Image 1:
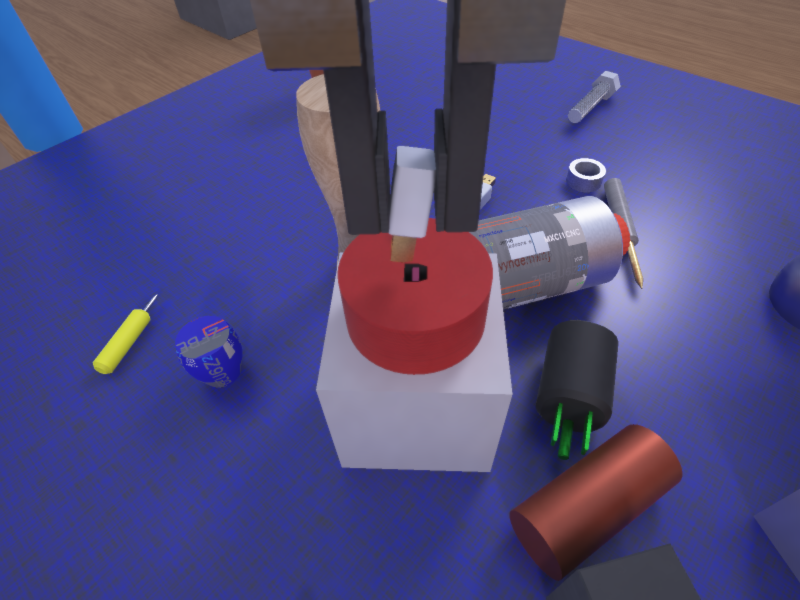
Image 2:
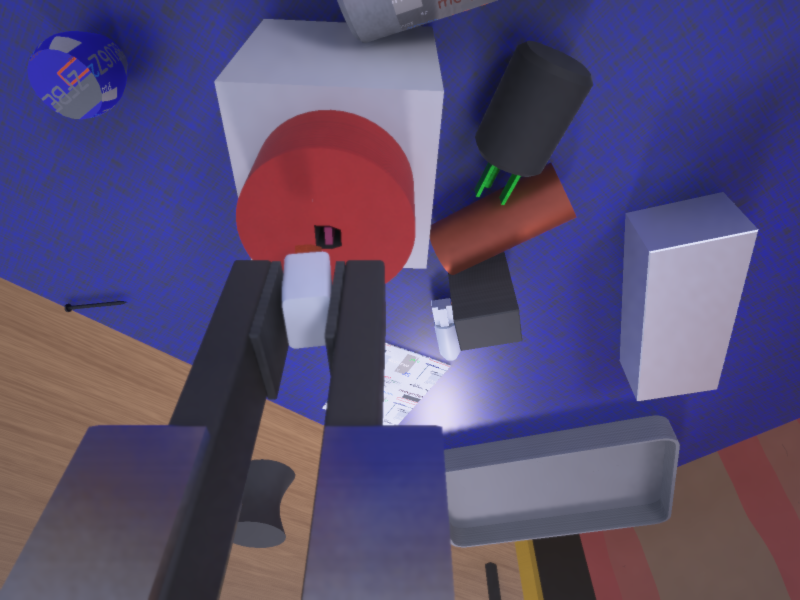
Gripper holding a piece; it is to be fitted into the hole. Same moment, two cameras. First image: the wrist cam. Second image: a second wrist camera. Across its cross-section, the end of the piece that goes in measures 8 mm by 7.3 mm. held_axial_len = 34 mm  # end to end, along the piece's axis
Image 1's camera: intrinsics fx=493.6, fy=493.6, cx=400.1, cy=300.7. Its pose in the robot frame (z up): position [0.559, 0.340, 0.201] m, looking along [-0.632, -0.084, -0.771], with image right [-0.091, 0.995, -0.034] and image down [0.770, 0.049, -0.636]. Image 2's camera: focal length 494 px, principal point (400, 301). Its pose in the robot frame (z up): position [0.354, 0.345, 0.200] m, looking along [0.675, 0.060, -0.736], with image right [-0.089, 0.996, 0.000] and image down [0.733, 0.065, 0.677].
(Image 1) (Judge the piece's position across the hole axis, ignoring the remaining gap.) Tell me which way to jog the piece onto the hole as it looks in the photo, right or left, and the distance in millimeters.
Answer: Right, 4.6 millimeters
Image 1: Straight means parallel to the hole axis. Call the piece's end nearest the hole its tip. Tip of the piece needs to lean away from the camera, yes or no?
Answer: Yes
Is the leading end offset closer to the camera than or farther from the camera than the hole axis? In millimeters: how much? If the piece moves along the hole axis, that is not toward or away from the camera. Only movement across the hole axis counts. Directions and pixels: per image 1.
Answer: 0.3 mm closer
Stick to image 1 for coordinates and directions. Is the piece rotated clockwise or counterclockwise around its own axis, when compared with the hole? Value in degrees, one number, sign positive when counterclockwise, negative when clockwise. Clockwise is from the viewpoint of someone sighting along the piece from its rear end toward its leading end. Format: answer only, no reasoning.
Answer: 2
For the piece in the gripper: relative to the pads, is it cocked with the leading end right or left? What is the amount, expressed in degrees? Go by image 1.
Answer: 9° left
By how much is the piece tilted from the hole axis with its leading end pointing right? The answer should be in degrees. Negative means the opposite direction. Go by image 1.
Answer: -9
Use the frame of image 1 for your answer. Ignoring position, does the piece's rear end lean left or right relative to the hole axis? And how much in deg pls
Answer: 9° right
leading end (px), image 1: (401, 255)
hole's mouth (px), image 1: (415, 272)
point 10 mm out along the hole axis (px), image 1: (415, 251)
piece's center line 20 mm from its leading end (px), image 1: (409, 202)
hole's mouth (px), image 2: (328, 237)
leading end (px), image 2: (309, 256)
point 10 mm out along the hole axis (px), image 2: (324, 257)
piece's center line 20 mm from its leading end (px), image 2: (309, 291)
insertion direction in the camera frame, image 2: [0.00, -0.68, 0.74]
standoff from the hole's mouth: 8.8 mm
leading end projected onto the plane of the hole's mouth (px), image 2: (313, 238)
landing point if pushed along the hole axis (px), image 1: (402, 273)
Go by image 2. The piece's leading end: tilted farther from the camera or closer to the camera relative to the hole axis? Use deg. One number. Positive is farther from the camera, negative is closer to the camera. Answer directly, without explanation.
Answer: 12
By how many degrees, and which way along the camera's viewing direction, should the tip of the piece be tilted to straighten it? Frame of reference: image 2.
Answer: 12° toward the camera
